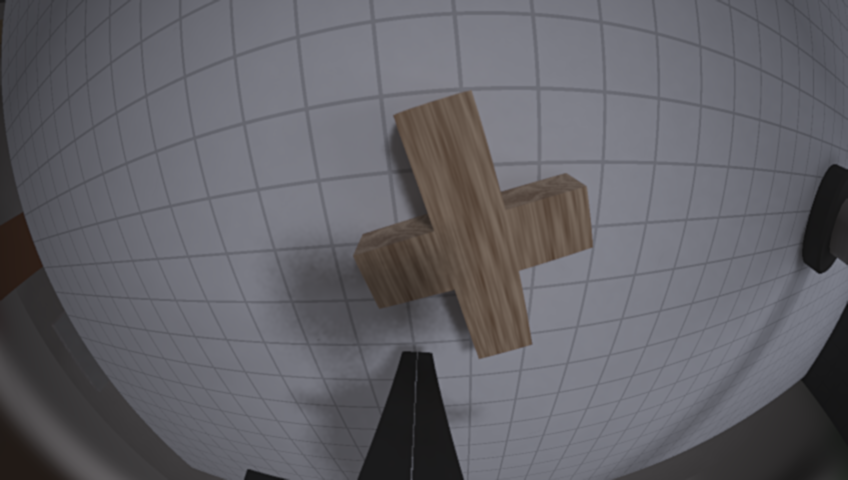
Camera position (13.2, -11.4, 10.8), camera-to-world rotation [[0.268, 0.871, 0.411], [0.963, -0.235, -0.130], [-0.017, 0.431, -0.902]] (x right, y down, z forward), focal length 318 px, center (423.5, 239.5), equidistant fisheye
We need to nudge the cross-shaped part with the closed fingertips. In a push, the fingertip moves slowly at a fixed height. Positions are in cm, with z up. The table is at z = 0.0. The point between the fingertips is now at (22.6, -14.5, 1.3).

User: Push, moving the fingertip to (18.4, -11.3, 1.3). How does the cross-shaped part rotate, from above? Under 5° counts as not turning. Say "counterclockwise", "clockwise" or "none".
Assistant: none

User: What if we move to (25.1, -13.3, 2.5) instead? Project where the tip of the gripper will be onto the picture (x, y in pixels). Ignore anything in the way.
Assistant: (458, 404)

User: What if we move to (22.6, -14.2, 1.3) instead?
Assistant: (422, 354)

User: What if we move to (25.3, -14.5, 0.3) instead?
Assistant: (432, 374)

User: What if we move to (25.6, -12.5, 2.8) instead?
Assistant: (478, 412)

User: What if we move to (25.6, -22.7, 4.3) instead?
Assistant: (277, 450)
